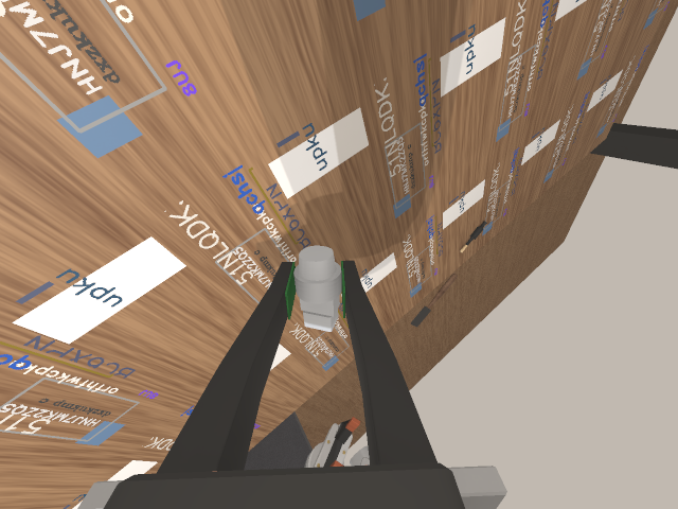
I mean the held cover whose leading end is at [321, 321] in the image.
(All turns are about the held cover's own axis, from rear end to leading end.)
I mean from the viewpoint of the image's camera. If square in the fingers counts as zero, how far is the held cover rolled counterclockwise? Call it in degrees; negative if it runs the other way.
-19.4
